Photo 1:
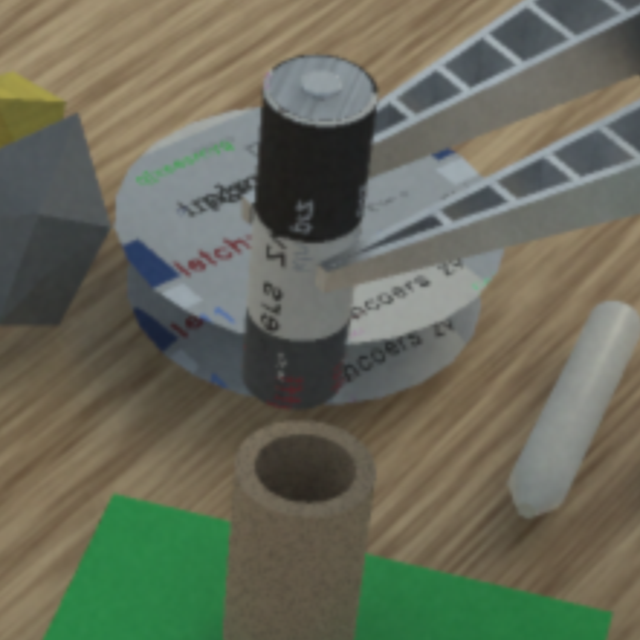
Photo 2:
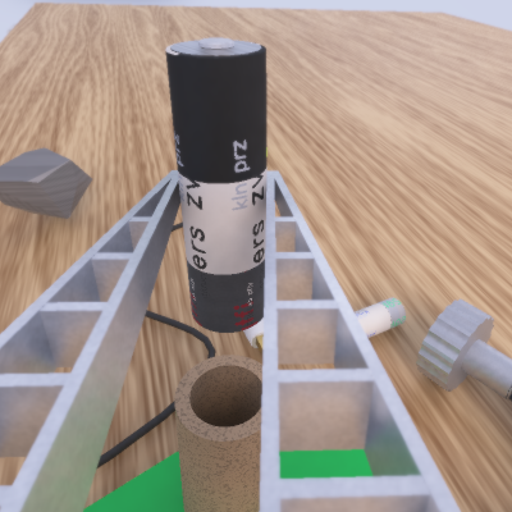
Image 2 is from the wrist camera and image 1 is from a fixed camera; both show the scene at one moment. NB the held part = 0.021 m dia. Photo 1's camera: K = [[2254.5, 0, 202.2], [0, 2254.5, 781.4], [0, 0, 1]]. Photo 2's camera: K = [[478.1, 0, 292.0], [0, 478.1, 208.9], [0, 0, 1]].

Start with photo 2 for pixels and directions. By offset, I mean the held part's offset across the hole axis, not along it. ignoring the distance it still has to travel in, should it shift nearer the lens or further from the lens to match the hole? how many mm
nearer the lens, 6.0 mm

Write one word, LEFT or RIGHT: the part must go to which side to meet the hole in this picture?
LEFT

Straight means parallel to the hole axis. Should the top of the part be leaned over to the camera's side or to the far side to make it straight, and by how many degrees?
To the camera's side, 2 degrees.

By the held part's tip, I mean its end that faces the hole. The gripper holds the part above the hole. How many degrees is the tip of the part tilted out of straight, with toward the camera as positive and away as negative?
+2°

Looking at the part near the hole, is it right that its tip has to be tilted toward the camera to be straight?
No

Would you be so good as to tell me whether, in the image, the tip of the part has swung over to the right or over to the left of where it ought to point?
It has swung 2° over to the right.
